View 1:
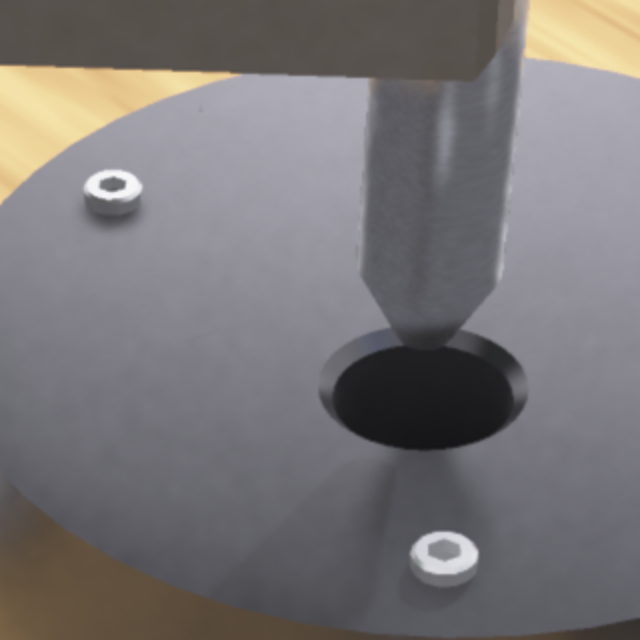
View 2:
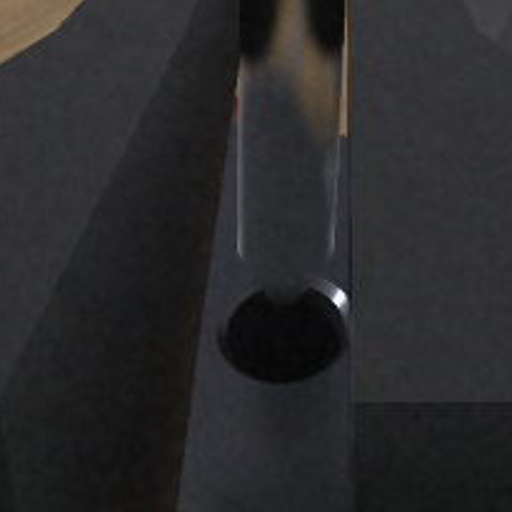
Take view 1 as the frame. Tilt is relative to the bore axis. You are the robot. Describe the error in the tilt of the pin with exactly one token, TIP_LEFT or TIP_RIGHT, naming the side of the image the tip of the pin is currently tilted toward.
TIP_LEFT
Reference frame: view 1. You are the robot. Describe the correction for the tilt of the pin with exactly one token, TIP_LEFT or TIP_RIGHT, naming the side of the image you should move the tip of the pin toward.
TIP_RIGHT
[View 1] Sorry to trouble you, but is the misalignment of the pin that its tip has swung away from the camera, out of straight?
Yes
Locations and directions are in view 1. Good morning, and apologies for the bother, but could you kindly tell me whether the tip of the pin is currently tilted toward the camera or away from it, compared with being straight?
Away
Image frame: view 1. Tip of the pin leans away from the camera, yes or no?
Yes
